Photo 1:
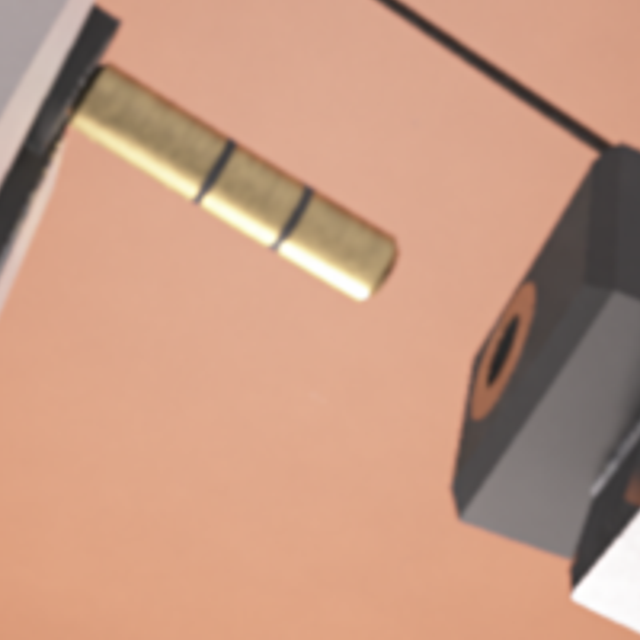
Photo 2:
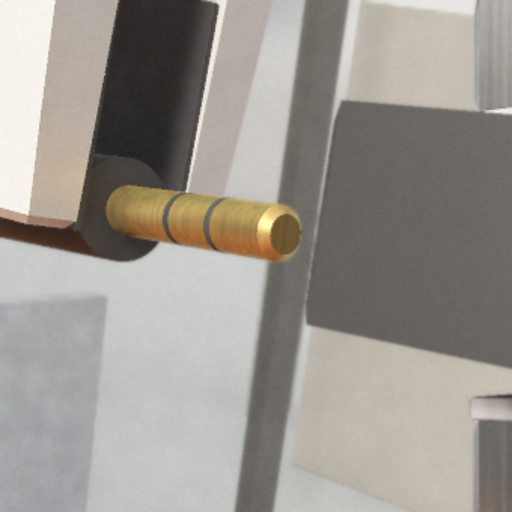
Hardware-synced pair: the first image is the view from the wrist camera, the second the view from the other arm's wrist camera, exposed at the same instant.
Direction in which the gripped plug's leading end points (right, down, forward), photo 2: [0.80, 0.18, -0.57]
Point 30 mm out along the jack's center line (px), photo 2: (153, 199)
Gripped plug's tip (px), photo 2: (285, 234)
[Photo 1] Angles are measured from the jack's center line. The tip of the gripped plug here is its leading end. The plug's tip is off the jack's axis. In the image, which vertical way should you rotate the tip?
Up
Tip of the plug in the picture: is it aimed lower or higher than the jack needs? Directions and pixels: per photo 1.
lower
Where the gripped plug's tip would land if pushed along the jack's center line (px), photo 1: (513, 325)
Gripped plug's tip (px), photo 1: (385, 273)
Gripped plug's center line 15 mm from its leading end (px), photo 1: (234, 183)
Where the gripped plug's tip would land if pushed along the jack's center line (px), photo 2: (377, 249)
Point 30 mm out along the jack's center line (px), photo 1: (179, 215)
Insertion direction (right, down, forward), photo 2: [0.88, 0.19, -0.43]
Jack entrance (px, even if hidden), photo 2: (369, 233)
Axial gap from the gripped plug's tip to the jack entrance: 12.0 mm
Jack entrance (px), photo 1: (502, 351)
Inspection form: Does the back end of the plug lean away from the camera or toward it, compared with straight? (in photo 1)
The back end leans 6° toward the camera.
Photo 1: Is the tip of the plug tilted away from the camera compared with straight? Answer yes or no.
yes
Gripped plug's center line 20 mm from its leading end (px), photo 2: (172, 217)
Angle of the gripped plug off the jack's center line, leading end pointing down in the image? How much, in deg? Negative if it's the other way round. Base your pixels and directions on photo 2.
-1
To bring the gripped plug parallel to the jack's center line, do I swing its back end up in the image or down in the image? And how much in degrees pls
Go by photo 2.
1 degree up
